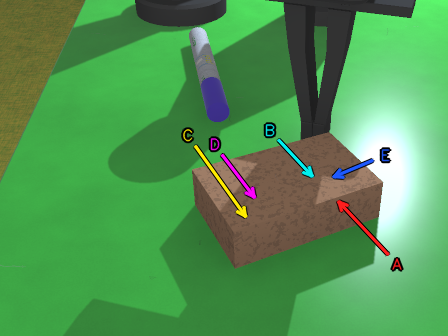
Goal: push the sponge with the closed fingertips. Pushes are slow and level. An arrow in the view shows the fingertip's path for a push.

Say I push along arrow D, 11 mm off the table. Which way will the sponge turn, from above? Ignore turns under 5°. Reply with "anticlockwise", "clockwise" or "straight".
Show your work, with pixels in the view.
The push goes from (222, 155) to (254, 196).
In the view, it goes mostly down.
The center of mass is at (286, 193).
The push's line passes left of the center of mass.
Pushing down, left of the center of mass, turns it counterclockwise.
Answer: anticlockwise
